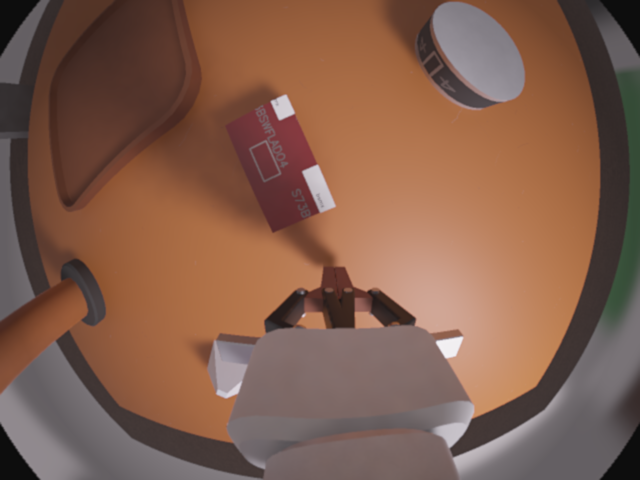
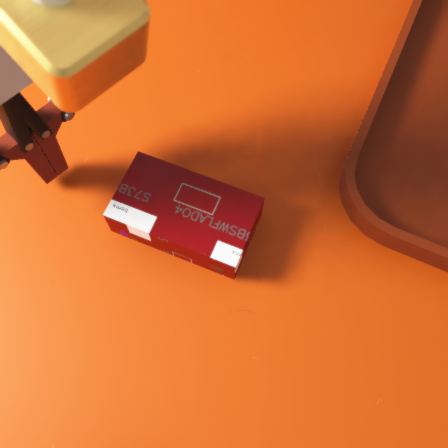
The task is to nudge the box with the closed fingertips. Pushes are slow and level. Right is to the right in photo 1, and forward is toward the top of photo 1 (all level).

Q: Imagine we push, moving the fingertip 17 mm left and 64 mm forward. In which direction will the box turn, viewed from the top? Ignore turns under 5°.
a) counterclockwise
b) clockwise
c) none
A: a

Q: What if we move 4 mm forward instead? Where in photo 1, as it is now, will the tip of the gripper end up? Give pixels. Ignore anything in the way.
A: [334, 267]
